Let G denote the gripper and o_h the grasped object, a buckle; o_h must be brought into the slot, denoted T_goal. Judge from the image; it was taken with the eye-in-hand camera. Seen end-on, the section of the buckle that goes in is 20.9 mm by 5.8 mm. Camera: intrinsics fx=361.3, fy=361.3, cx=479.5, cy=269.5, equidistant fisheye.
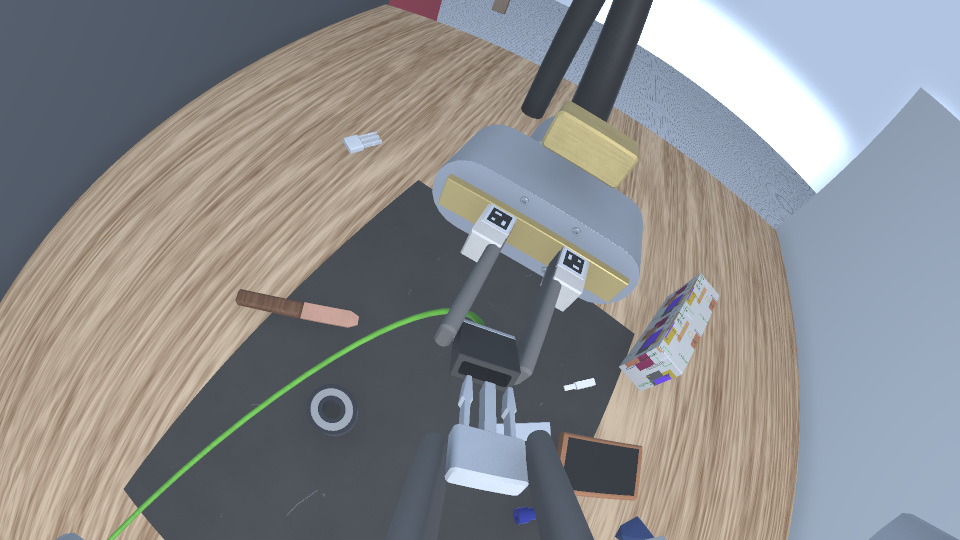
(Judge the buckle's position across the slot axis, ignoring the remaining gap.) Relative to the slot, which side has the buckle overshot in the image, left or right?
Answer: Right

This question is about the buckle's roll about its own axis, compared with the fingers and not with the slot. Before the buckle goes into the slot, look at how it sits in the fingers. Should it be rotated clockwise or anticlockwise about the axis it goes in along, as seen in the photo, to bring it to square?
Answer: It should be rotated anticlockwise.

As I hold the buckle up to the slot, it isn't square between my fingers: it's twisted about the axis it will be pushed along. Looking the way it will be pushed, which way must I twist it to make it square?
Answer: Counterclockwise

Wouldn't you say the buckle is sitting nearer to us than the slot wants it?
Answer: Yes

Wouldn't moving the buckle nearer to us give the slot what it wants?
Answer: No

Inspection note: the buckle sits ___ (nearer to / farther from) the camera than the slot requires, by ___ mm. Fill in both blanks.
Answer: Nearer to, 2.2 mm

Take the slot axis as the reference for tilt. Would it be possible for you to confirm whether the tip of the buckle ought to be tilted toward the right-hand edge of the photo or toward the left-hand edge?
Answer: It ought to be tilted toward the left-hand edge.

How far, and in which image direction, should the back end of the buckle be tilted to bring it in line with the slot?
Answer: 2° to the right

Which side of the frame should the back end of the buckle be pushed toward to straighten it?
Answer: Right

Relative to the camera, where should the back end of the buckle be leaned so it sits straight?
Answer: Toward the camera
